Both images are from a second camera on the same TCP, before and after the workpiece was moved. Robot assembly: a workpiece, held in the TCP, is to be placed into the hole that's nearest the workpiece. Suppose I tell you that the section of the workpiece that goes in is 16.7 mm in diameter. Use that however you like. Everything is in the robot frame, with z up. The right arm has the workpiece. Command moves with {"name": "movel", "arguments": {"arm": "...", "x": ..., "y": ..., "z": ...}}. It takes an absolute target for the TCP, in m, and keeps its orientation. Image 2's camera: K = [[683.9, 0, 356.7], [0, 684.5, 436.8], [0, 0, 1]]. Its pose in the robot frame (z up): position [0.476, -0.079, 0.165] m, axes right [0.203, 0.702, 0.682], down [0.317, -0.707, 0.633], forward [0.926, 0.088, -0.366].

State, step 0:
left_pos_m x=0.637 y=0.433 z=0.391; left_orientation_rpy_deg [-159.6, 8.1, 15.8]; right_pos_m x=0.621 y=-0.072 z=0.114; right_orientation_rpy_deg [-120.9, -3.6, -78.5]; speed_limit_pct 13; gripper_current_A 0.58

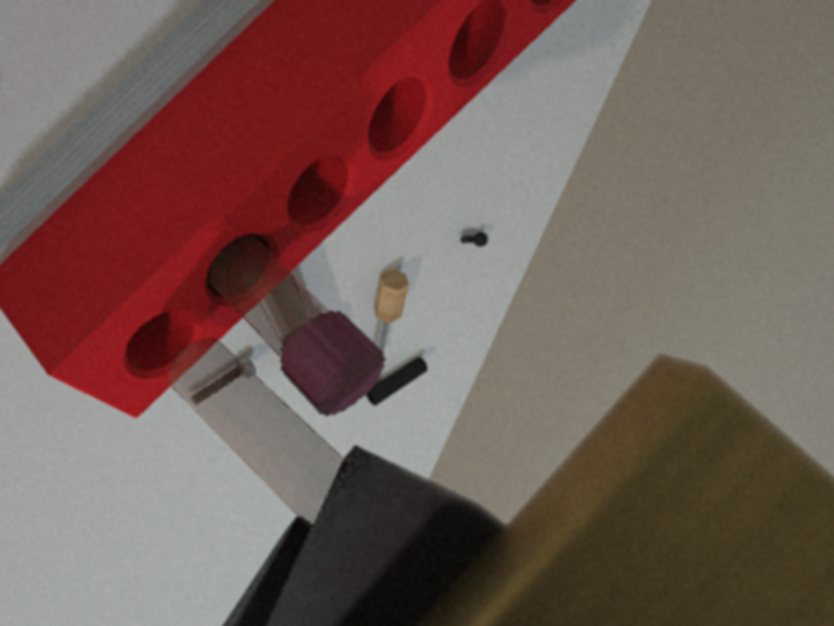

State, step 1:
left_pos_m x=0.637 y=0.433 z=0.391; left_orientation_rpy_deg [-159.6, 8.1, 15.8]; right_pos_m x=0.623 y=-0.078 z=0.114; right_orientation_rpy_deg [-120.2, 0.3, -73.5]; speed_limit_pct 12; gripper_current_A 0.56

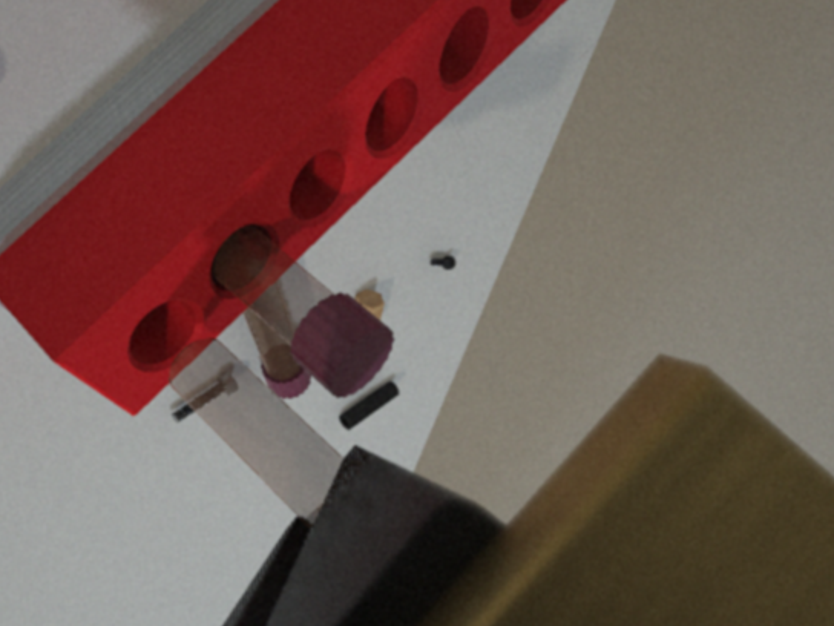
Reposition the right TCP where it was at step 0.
{"name": "movel", "arguments": {"arm": "right", "x": 0.621, "y": -0.072, "z": 0.114}}
